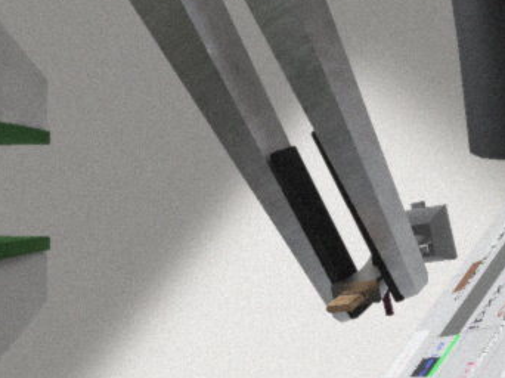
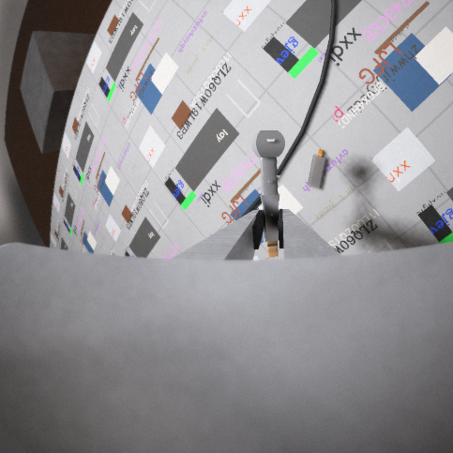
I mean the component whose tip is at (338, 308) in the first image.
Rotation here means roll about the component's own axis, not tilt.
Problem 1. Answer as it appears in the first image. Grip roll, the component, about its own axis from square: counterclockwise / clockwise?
Clockwise
